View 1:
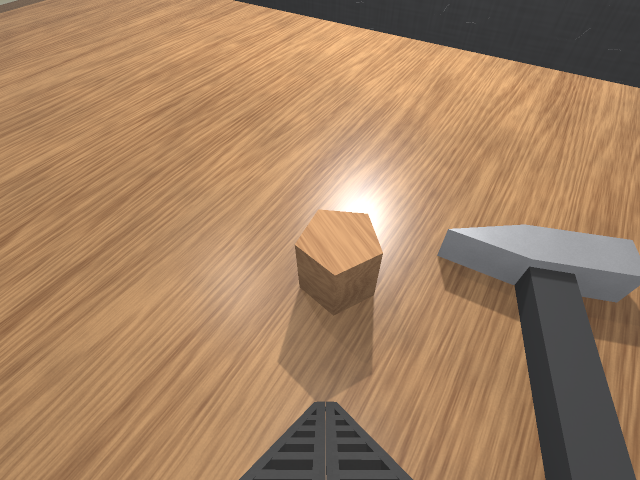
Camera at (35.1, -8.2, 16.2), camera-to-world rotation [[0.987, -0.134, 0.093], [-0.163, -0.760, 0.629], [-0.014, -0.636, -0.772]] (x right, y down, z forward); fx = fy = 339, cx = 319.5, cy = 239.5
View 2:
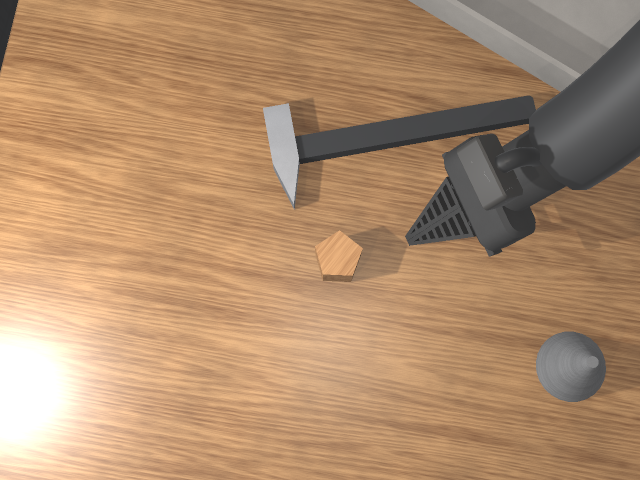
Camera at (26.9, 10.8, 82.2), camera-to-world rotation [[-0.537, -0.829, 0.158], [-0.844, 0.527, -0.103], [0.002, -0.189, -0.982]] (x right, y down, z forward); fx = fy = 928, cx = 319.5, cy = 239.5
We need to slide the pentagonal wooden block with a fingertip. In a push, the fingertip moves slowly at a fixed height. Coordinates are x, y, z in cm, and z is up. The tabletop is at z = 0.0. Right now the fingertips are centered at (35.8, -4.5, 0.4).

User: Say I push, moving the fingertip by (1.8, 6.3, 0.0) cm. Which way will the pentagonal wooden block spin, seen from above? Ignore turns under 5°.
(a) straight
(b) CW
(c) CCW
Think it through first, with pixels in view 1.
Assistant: The push goes from (325, 406) to (337, 279).
In view 1, it goes mostly up.
The center of mass is at (338, 261). Projected to the push's height, it's at (337, 276).
The push's line passes through the center of mass.
Pushing up, through the center of mass, slides it with almost no turn.
Answer: a

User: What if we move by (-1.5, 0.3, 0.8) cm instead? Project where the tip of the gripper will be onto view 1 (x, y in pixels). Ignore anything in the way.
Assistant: (288, 399)

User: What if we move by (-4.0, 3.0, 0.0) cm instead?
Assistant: (230, 353)

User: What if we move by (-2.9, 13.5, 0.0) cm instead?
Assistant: (247, 198)
